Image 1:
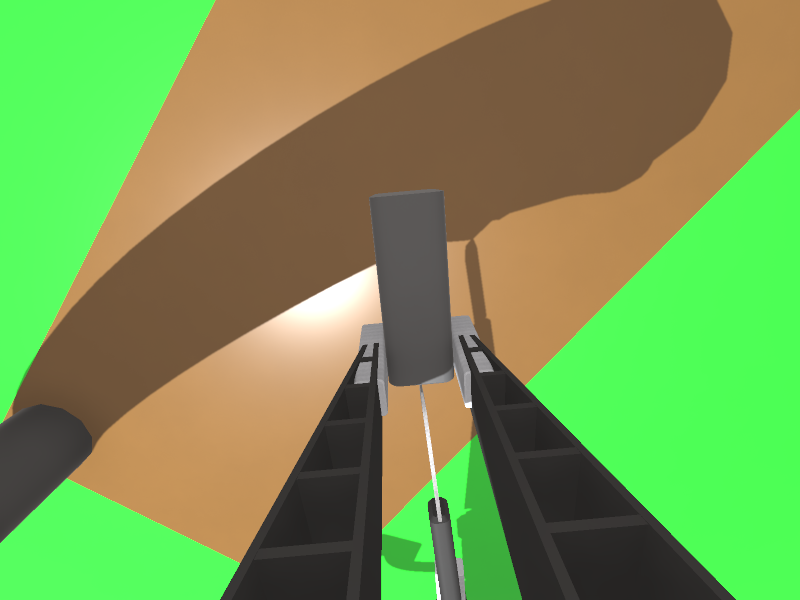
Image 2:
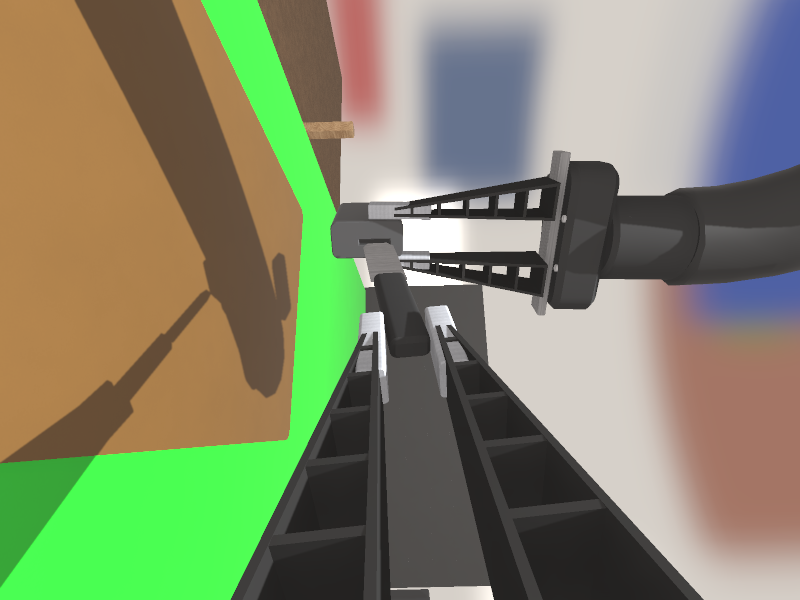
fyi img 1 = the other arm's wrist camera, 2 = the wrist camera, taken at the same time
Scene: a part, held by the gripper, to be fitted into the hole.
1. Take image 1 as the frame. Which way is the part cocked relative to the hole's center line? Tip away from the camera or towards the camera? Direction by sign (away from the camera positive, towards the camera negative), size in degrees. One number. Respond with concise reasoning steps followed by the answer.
Tip at [420, 386]
50 mm back along its center line: [435, 487]
If it were straight, that would be at [428, 480]
The difference has a component of 7.6 px towards the camera
At about 1.57 px/mm, that's 7.6 / 1.57 = 4.8 mm
Its rear end leans asin(4.8 / 50) = 6° that way, so its tip points away from the camera
=> 6

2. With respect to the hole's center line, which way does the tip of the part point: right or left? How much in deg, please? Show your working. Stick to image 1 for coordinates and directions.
Tip at [420, 386]
50 mm back along its center line: [435, 487]
If it were straight, that would be at [428, 480]
The difference has a component of 6.0 px right
At about 2.14 px/mm, that's 6.0 / 2.14 = 2.8 mm
Its rear end leans asin(2.8 / 50) = 3° that way, so its tip points left
=> Left, 3 degrees

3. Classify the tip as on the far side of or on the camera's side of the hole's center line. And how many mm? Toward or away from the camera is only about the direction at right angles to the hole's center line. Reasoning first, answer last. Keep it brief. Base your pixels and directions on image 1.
Image 1: tip at [420, 386], hole at [422, 362]
Image 2: tip at [377, 243], hole at [374, 242]
Let g be the gap along the axis, d the offset away from image 1's camera, and s the offset to the right in image 1
s ≈ -1.7 mm
In image 1 it looks 10.2 mm out along the axis: 0.9 g - 0.43 d = 10.2
In image 2 it looks 1.9 mm across the axis (right is positive): -1.0 d + 0.07 s = 1.9
Solving: g = 10.4 mm, d = -2.0 mm
=> Camera's side, 2.0 mm

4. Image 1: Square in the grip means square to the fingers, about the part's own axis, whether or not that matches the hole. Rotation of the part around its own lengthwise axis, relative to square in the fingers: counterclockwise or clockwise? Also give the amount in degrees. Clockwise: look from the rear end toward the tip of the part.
Clockwise, 5 degrees

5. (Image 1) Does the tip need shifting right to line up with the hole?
Yes

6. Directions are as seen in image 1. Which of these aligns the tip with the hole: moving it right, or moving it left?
Right

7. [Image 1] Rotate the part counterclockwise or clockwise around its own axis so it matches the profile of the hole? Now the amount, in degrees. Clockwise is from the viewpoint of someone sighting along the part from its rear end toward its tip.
Counterclockwise, 1 degree
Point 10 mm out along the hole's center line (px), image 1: [424, 383]
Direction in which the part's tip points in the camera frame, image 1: [-0.14, -0.97, -0.19]
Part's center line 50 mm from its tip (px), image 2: [386, 272]
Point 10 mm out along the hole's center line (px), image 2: [374, 246]
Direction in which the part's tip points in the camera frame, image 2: [-0.16, -0.45, 0.88]
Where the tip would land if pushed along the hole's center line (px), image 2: [377, 239]
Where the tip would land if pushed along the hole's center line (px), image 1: [419, 364]
